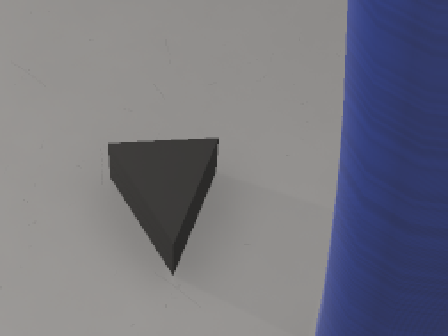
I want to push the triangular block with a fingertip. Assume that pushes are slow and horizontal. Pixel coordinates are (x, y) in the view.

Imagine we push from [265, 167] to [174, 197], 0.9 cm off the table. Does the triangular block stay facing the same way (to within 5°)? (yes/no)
no
